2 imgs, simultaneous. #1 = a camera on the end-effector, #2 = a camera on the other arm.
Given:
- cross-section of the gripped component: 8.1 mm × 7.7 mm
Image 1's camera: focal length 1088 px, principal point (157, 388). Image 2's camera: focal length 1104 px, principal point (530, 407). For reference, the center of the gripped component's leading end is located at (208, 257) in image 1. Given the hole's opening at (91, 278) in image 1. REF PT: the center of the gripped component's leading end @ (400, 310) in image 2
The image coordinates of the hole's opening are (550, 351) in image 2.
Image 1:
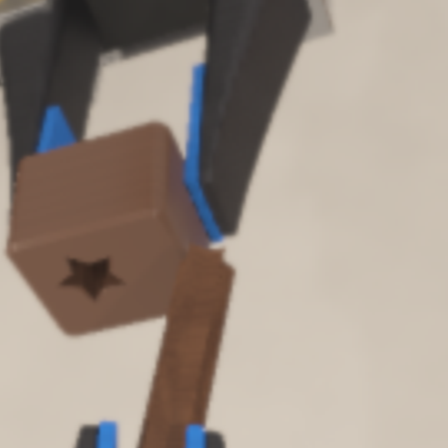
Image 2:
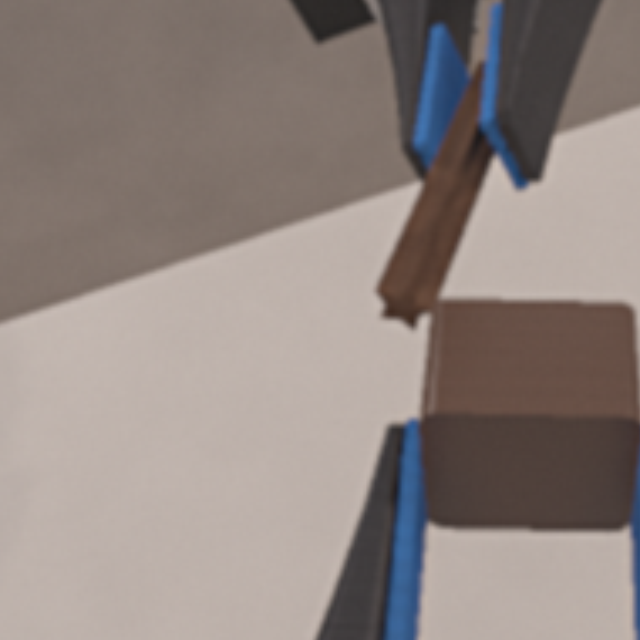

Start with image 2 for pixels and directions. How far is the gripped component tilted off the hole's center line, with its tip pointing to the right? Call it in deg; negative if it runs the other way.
-10.9
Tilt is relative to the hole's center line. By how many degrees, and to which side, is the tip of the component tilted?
10.9° to the left
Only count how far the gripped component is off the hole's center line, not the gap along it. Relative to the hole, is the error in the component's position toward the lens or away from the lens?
Toward the lens
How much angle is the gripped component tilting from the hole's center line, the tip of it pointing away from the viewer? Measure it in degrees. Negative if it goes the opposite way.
-1.2
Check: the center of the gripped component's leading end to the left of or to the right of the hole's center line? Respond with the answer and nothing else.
Left
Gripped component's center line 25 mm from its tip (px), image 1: (175, 409)
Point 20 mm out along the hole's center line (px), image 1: (82, 385)
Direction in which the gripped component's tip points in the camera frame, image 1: [0.19, -0.85, 0.49]
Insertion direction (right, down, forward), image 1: [0.03, -0.81, 0.58]
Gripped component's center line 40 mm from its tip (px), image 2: (473, 138)
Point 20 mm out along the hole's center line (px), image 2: (551, 248)
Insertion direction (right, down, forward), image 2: [-0.02, 0.76, -0.65]
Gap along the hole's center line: 4.1 mm
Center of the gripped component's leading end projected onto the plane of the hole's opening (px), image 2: (397, 333)
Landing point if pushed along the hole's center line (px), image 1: (208, 236)
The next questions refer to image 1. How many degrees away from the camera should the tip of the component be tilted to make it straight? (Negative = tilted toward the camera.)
6.2°
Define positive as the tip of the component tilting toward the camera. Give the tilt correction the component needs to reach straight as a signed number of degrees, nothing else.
-6.2
